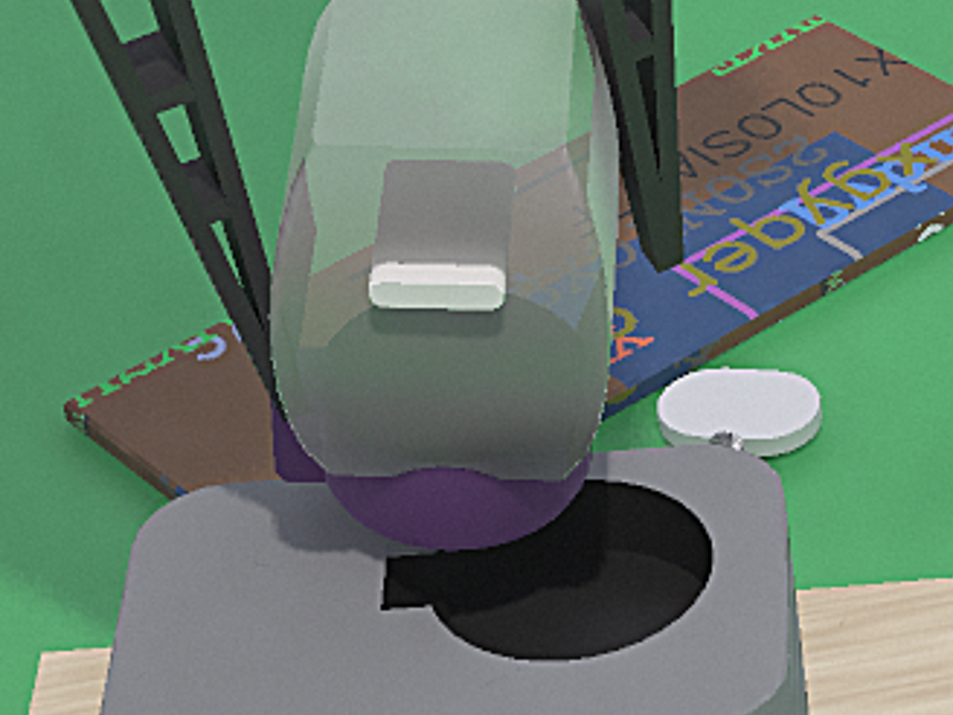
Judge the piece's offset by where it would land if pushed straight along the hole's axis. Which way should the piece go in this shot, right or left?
It should go right.

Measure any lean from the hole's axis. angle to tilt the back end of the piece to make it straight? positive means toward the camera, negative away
-5°

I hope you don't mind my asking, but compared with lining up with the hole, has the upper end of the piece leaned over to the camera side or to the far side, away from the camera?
Camera side

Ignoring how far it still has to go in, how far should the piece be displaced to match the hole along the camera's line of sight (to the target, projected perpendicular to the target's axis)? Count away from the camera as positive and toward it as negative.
-14.9 mm

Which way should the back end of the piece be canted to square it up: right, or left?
It should be canted left.
